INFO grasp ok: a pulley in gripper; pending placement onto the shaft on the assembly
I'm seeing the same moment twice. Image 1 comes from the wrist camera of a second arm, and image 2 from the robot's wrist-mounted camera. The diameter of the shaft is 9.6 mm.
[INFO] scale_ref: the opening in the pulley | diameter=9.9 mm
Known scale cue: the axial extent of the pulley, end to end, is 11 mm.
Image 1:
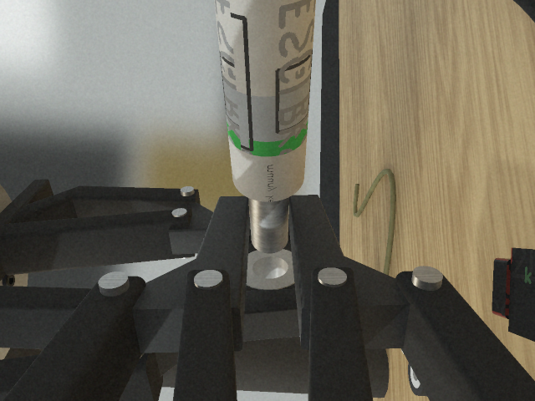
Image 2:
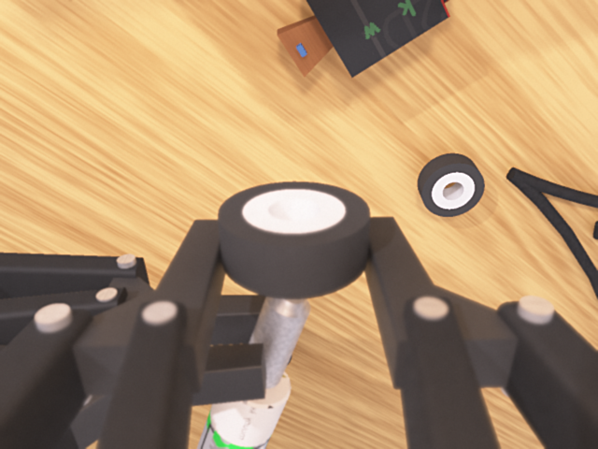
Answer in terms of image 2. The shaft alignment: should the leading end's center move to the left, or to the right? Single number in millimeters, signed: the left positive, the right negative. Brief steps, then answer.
Leading end at (294, 259), shaft at (291, 294)
Gap along the axis ≈ 8.3 mm
Pushed straight on, it lands at (282, 292)
Its miss has a component of 10.1 px to the left
Scale that way ≈ 4.86 px/mm
Offset = 10.1 / 4.86 = 2.1 mm
So: -2.1

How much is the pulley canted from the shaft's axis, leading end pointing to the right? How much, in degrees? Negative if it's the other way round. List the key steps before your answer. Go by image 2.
Leading end at (294, 259)
10 mm back along its center line: (294, 214)
If it were straight, that would be at (311, 217)
The difference has a component of 17.1 px to the left
At about 5.29 px/mm, that's 17.1 / 5.29 = 3.2 mm
Its tail end leans asin(3.2 / 10) = 19° that way, so its leading end points to the right
So: 19
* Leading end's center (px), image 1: (270, 267)
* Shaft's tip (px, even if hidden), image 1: (269, 243)
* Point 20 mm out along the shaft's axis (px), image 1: (270, 283)
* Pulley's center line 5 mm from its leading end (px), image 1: (270, 281)
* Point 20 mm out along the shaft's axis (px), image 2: (324, 212)
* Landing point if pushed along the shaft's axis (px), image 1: (269, 249)

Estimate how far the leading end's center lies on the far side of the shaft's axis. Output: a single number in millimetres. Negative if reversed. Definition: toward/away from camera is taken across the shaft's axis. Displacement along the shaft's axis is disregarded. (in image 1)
-2.1

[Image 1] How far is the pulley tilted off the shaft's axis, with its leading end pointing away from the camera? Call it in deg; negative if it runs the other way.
19

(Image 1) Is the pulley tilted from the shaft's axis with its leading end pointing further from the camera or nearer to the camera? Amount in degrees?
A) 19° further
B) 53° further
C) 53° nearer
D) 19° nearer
A
